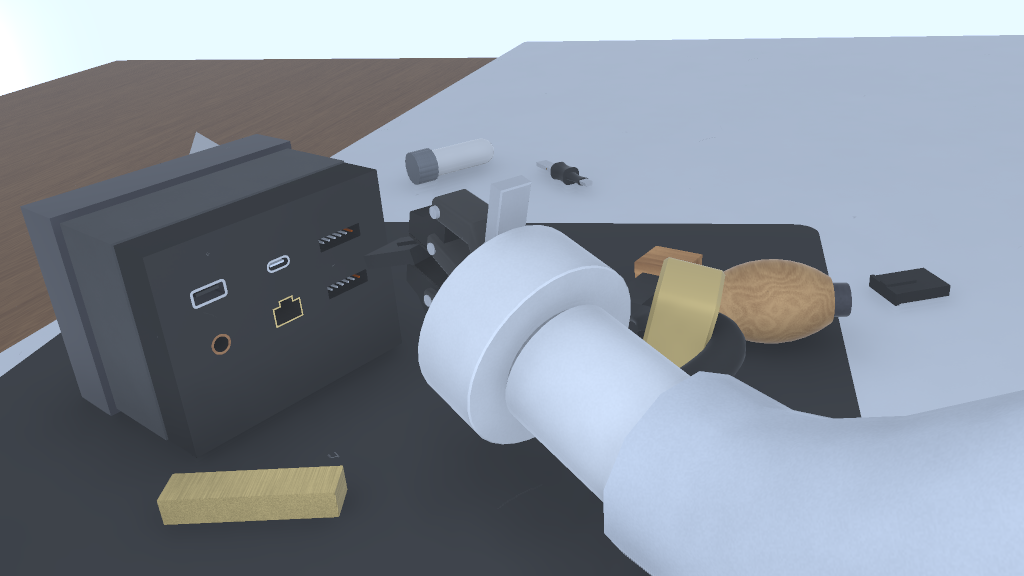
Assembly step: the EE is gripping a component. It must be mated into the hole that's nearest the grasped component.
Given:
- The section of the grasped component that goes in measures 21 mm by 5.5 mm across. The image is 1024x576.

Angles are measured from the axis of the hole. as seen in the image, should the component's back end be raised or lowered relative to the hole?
it should be lowered.

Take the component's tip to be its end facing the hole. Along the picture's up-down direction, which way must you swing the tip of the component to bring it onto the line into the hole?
Upward

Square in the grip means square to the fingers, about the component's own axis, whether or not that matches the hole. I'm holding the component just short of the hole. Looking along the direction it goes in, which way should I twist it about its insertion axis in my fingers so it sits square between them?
Counterclockwise

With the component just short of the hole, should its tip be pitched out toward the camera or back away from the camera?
Out toward the camera

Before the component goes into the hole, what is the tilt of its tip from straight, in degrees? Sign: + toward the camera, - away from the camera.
-6°

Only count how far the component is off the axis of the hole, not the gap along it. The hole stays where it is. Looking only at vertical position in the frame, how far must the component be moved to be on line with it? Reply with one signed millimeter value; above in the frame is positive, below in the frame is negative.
+0.9 mm

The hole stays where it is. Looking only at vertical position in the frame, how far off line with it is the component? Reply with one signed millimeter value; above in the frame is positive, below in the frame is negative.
-0.9 mm
